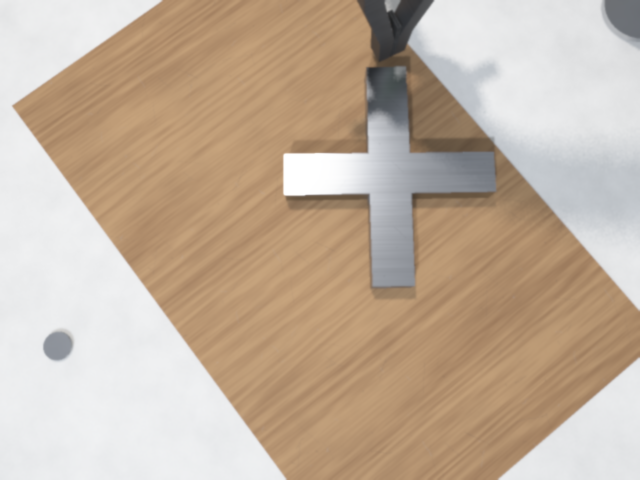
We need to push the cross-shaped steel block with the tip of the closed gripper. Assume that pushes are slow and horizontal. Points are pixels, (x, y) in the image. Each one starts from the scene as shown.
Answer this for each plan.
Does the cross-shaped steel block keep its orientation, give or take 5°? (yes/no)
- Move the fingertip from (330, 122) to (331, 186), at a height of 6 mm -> no
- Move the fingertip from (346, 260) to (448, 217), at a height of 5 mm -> no
